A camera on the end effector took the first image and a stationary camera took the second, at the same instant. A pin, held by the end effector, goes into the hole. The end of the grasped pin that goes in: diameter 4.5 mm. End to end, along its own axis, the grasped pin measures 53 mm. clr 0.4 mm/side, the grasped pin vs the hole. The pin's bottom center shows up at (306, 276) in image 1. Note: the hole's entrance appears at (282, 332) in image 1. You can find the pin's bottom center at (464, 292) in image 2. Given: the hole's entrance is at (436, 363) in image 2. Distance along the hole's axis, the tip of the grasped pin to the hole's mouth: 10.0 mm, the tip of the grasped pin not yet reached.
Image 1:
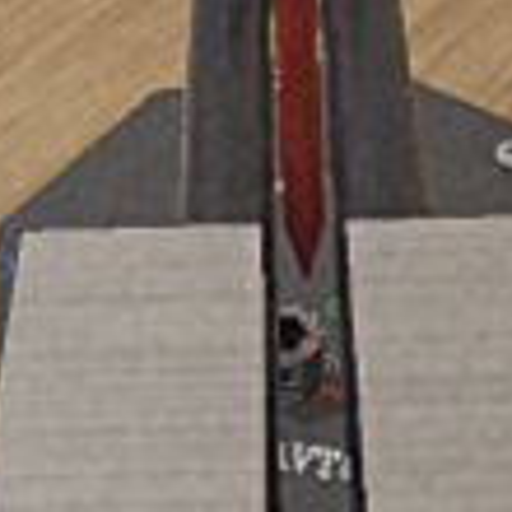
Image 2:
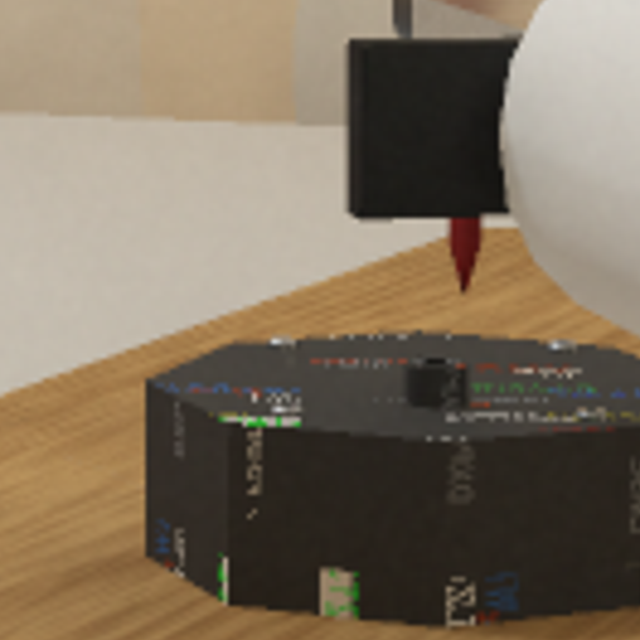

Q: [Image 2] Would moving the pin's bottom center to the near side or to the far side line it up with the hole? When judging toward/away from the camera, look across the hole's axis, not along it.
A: far side
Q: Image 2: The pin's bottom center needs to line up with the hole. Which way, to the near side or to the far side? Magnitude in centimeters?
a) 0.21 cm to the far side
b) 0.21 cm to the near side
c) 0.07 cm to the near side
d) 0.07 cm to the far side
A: a
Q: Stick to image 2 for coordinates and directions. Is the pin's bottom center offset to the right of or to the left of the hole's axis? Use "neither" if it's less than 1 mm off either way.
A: right
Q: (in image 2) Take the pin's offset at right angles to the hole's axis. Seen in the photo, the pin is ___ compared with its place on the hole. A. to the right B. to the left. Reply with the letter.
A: A
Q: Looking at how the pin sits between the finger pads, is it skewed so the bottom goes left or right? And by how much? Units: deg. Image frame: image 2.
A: 0.0°
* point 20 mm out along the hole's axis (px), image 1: (275, 175)
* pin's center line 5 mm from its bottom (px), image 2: (464, 255)
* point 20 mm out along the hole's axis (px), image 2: (438, 215)
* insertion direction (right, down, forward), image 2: [-0.03, 0.97, 0.24]
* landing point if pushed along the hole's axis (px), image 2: (463, 366)
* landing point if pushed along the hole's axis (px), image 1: (309, 355)
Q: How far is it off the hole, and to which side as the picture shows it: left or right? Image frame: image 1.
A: 2.7 mm to the right
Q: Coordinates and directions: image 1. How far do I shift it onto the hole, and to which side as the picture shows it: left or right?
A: 2.7 mm to the left
